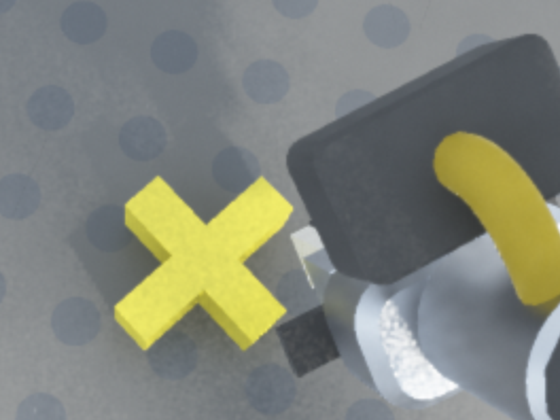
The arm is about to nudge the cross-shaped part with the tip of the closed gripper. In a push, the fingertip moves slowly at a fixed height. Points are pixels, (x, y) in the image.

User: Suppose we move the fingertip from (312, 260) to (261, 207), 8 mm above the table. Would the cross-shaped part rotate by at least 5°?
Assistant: Yes
